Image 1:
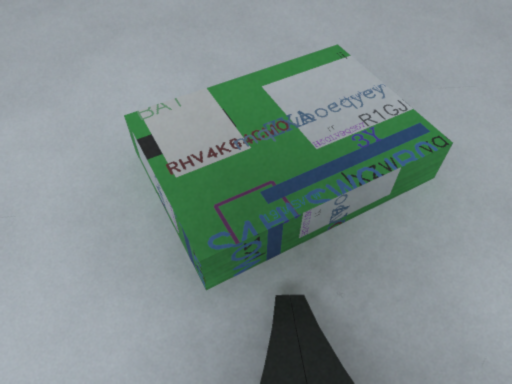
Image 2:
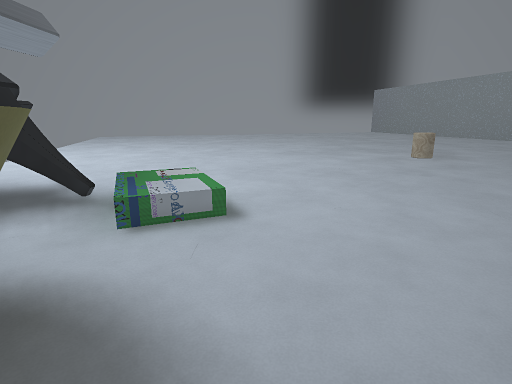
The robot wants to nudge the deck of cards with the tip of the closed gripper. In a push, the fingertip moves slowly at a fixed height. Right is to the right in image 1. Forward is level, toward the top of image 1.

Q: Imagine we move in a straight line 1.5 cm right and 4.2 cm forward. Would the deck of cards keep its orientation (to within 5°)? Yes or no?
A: No

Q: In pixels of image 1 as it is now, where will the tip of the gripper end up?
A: [328, 188]

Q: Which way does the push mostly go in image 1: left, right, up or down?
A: up
